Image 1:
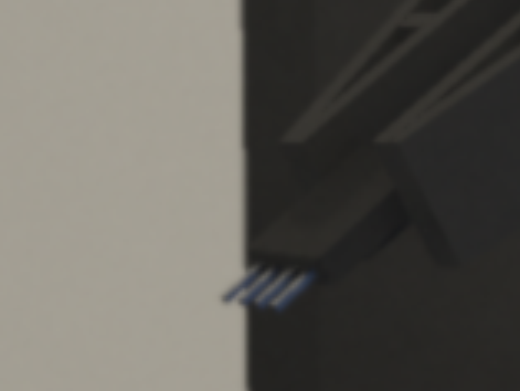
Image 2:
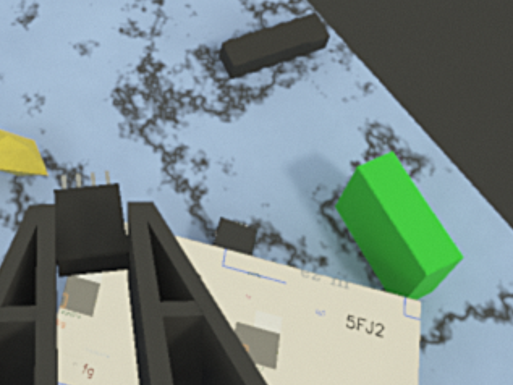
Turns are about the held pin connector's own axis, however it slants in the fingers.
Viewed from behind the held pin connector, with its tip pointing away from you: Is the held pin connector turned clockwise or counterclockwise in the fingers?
counterclockwise

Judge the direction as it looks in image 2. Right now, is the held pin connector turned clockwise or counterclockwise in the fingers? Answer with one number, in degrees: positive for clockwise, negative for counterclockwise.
-4

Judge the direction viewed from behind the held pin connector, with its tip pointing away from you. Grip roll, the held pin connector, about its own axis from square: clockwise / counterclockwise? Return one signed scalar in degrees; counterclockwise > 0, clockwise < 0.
4

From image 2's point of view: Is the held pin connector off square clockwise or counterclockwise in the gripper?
counterclockwise
